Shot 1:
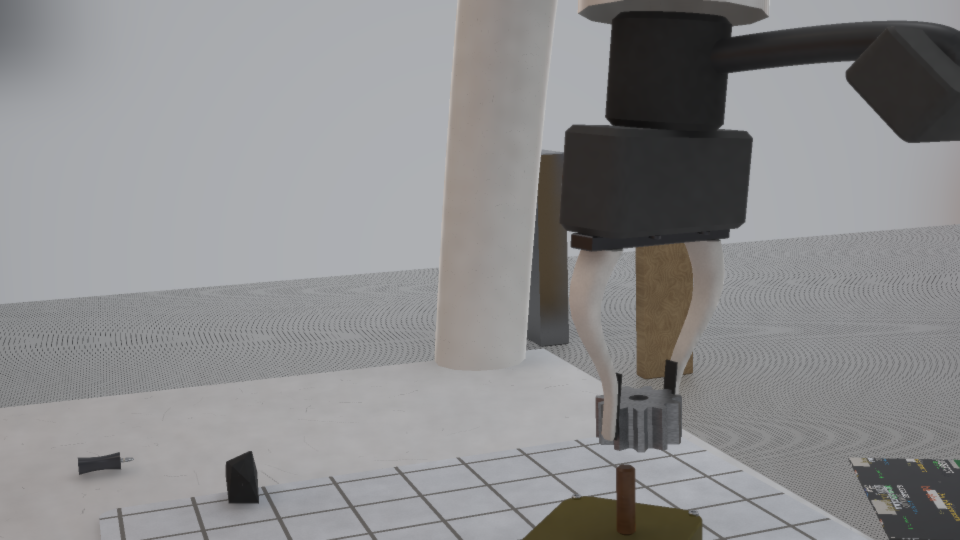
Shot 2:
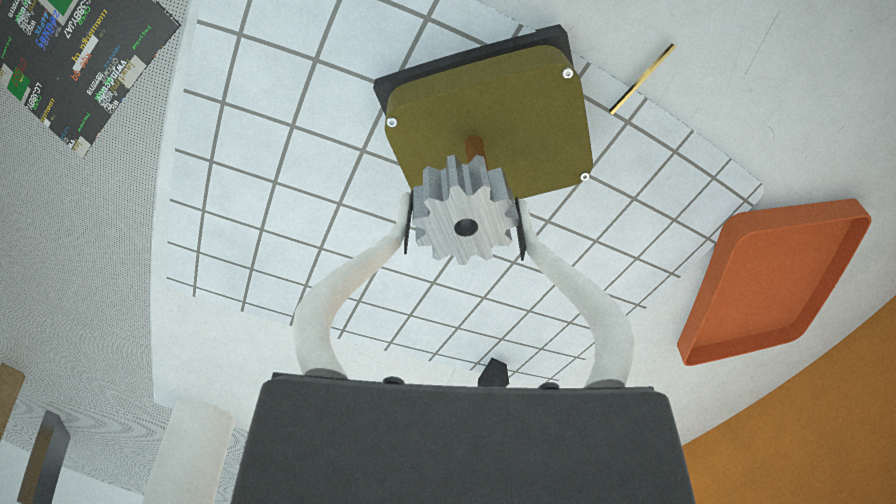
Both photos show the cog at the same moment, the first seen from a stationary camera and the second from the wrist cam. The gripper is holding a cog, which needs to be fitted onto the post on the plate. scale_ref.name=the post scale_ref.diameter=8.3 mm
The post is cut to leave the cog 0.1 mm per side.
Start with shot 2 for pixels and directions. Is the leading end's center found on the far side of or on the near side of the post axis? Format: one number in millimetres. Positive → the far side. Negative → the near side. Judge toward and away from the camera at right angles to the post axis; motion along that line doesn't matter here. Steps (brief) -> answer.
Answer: Shot 2: leading end at (461, 195), post at (480, 181)
Shot 1: leading end at (639, 438), post at (625, 466)
Let g be the gap along the axis, d the offset away from shot 2's camera, and s the offset to the right in shot 2
s ≈ -7.7 mm
In shot 2 it looks 4.3 mm out along the axis: 0.6 g + 0.8 d + 0.03 s = 4.3
In shot 1 it looks 12.4 mm out along the axis: 0.94 g + 0.16 d - 0.29 s = 12.4
Solving: g = 11.3 mm, d = -2.8 mm
Answer: -2.8

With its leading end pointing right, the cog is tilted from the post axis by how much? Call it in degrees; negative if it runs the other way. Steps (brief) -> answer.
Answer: Leading end at (461, 195)
10 mm back along its center line: (464, 212)
If it were straight, that would be at (463, 212)
The difference has a component of 0.4 px right
At about 2.77 px/mm, that's 0.4 / 2.77 = 0.1 mm
Its rear end leans asin(0.1 / 10) = 1° that way, so its leading end points left
Answer: -1

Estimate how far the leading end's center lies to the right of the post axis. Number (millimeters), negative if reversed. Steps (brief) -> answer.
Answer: Leading end at (461, 195), post at (480, 181)
Gap along the axis ≈ 11.2 mm
Pushed straight on, it lands at (460, 178)
Its miss has a component of 19.4 px left
Scale that way ≈ 2.52 px/mm
Offset = 19.4 / 2.52 = 7.7 mm
Answer: -7.7

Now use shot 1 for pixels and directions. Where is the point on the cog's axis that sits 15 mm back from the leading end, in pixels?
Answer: (638, 404)

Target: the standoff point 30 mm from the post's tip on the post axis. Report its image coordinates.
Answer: (624, 399)

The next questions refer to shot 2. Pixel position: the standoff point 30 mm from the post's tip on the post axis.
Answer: (488, 231)

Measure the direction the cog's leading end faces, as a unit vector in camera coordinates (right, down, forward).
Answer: [-0.06, -0.70, 0.71]

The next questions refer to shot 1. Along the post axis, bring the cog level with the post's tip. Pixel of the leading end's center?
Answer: (639, 462)
